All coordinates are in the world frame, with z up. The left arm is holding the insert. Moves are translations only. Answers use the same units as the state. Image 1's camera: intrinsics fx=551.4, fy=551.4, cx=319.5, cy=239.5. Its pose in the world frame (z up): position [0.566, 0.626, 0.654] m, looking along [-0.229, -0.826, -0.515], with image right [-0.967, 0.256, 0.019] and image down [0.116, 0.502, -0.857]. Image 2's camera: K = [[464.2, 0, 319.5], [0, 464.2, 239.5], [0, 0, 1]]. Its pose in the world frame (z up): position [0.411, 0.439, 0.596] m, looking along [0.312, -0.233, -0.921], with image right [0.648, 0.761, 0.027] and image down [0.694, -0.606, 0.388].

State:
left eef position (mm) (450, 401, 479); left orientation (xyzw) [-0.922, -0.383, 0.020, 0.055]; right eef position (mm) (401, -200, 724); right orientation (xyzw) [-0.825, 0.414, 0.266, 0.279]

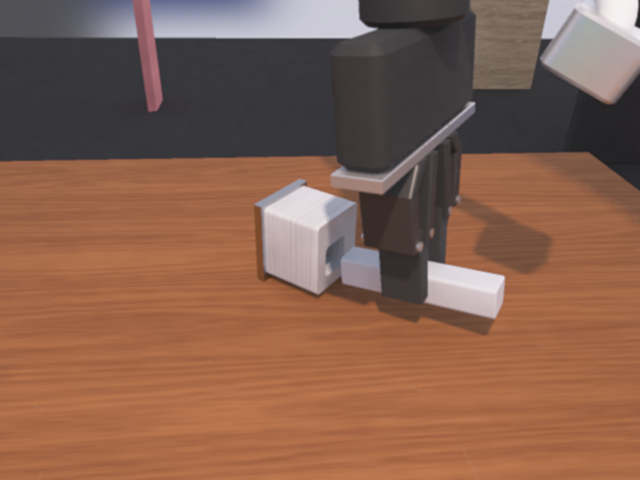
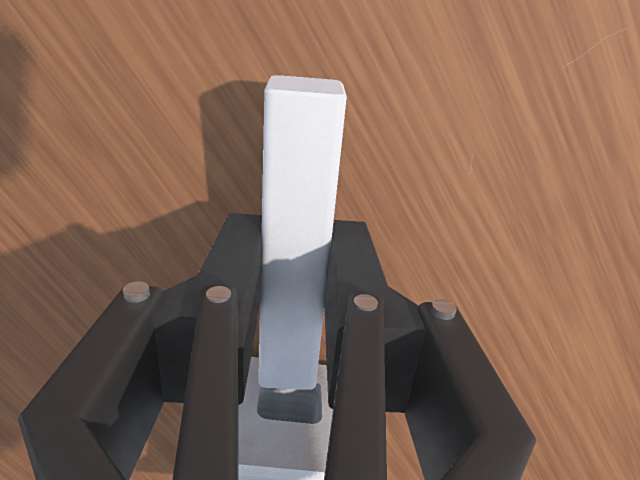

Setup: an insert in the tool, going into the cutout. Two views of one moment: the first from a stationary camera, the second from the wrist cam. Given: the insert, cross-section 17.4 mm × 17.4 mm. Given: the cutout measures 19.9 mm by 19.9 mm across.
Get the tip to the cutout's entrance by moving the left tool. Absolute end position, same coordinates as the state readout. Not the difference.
(456, 396, 483)

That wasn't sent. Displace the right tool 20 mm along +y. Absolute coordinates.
(401, -180, 724)

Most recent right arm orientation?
[-0.825, 0.414, 0.266, 0.279]
